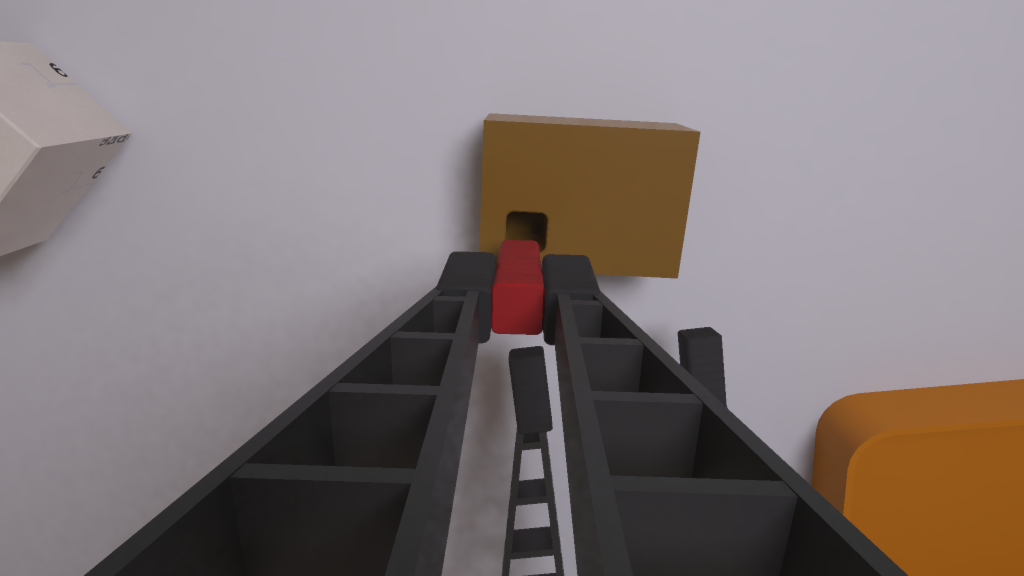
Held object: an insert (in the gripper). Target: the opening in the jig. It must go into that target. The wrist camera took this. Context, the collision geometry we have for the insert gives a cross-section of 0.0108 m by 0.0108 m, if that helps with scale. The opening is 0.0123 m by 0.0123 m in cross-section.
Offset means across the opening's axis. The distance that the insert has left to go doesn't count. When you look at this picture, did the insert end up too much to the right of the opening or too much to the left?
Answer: left
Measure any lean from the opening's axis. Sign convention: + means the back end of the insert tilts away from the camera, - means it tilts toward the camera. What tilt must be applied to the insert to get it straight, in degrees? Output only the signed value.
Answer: +5.2
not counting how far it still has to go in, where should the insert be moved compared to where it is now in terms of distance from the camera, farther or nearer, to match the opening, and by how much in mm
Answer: nearer, 4.8 mm
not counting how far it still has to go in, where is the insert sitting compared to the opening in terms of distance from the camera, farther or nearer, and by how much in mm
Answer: farther, 4.8 mm
